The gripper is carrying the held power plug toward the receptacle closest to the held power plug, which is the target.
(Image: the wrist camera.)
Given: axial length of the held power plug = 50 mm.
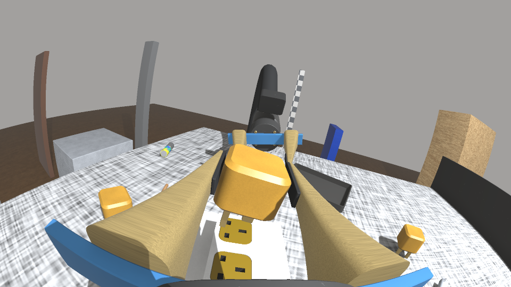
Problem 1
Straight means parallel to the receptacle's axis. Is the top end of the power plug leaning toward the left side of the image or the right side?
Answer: Right side

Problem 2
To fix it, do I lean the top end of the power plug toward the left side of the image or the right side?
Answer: Left side

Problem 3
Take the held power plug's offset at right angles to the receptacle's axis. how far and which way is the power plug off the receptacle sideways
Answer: 4 mm left

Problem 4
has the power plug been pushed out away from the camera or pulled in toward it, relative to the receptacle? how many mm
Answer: pushed out away from the camera, 3 mm
